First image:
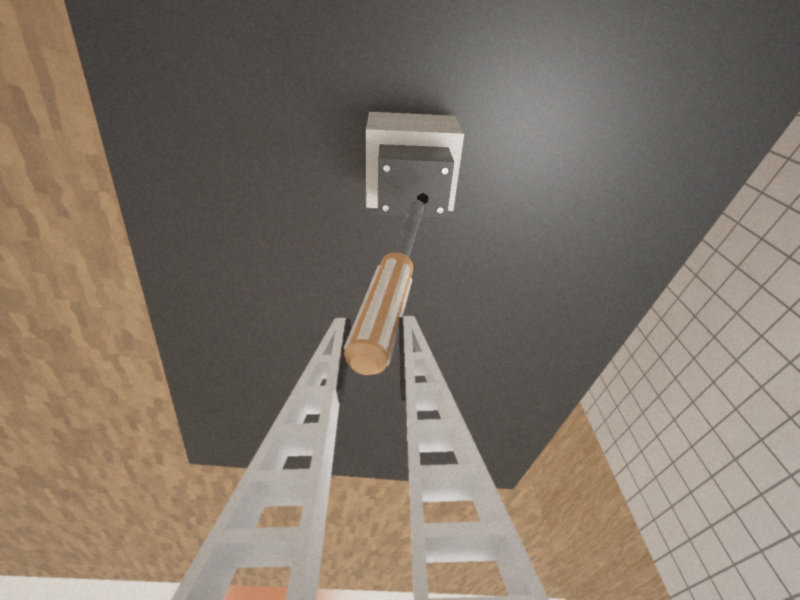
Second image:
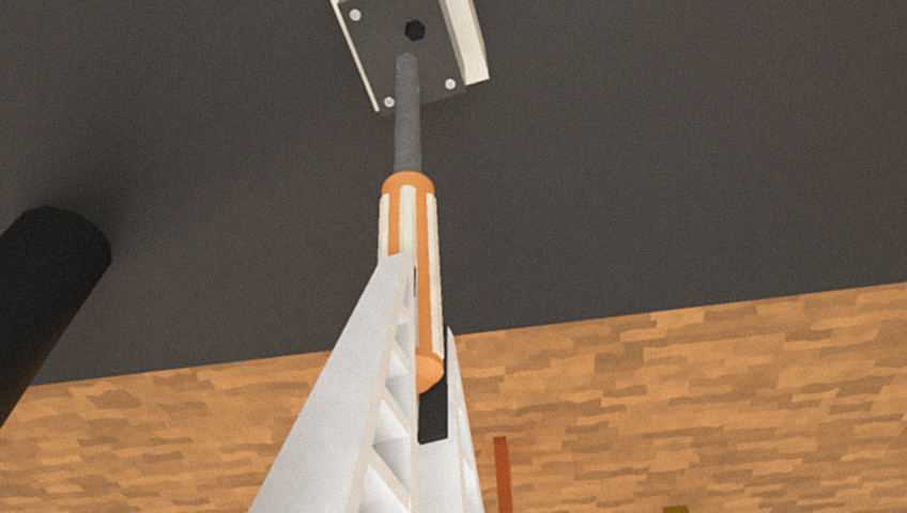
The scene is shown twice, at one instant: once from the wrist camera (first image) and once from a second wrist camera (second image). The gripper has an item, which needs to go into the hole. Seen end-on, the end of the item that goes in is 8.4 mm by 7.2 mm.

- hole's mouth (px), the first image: (422, 199)
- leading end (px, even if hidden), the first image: (417, 205)
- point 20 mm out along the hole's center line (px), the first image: (424, 212)
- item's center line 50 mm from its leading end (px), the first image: (404, 244)
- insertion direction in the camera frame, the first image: [-0.02, -0.62, 0.79]
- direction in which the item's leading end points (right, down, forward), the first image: [0.17, -0.59, 0.79]
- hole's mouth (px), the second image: (414, 30)
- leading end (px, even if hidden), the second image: (406, 61)
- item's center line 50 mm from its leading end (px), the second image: (407, 145)
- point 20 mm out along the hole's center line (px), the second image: (412, 48)
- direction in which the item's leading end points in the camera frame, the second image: [-0.06, -0.75, 0.66]
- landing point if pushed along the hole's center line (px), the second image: (409, 44)
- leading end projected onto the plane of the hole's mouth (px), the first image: (416, 193)
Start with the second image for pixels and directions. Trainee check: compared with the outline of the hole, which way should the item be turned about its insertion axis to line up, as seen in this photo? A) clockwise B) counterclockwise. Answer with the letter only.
A
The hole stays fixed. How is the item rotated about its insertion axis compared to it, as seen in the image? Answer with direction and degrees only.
counterclockwise 4 degrees
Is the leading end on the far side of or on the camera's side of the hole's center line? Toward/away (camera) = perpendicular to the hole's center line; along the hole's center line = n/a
far side
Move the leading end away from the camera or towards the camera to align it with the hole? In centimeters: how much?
towards, 0.6 cm
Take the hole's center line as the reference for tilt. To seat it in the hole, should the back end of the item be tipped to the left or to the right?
left
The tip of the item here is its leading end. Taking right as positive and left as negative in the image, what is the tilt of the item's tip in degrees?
-4°
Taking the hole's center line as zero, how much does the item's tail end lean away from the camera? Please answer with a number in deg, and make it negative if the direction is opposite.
10
